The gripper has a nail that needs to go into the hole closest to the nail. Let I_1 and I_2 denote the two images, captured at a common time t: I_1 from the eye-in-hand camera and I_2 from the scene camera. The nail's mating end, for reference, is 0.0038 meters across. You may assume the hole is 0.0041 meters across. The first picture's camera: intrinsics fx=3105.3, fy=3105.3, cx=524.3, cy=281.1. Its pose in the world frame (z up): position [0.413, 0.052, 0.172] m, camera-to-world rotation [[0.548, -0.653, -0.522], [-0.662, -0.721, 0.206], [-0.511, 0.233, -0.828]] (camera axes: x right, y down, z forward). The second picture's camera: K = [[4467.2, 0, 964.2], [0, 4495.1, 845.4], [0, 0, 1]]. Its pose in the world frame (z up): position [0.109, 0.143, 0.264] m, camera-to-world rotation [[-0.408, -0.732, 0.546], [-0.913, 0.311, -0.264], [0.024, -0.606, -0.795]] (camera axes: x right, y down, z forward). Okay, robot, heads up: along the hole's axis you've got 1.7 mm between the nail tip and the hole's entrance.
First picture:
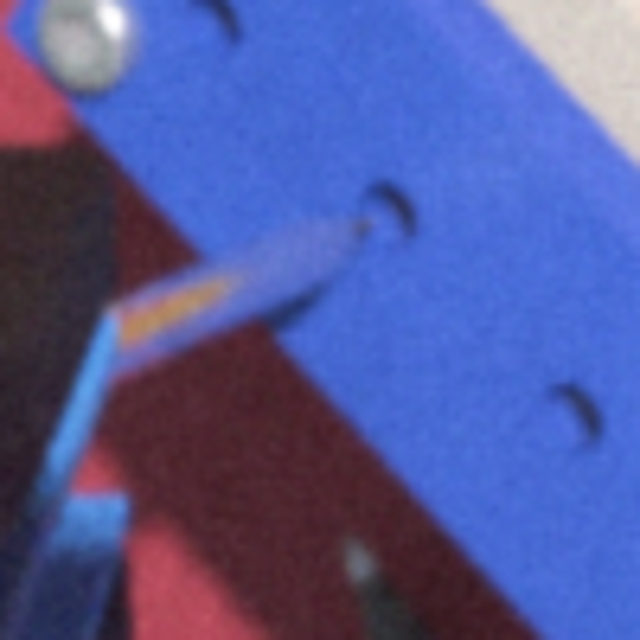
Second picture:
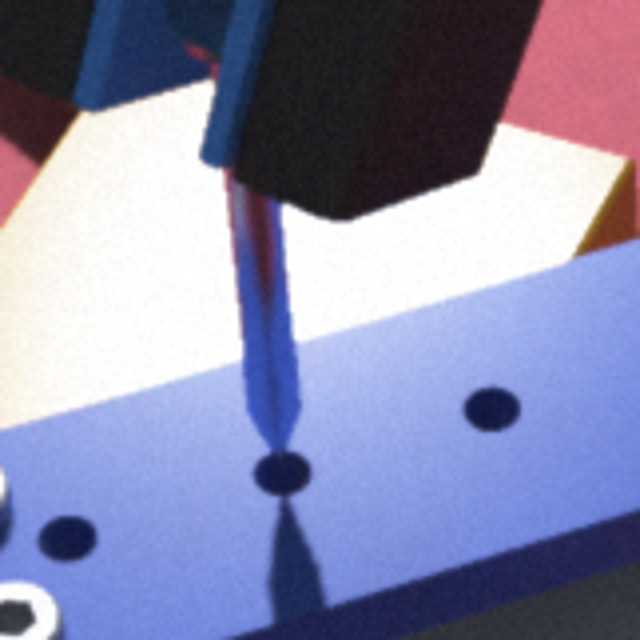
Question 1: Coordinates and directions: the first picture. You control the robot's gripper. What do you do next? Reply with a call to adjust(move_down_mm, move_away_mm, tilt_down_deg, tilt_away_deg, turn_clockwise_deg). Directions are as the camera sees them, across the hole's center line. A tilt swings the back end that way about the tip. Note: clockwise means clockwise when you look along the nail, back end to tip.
adjust(0.1, 0.1, -1, 0, 0)

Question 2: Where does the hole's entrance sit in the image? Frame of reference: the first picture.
(387,217)

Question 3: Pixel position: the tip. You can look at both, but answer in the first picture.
(369,223)

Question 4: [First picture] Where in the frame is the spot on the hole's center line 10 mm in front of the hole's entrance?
(279,265)

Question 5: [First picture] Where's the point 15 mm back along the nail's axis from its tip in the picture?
(202,302)

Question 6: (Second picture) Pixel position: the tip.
(279,457)

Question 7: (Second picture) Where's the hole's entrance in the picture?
(282,473)

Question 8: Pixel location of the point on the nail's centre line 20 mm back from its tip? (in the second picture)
(260,270)

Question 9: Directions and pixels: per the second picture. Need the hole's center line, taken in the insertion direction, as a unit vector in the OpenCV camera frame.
[-0.05, 0.55, 0.83]

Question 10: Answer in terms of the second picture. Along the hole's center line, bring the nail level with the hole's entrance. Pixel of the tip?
(281,472)

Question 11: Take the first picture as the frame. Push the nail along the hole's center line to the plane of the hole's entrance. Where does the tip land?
(387,215)
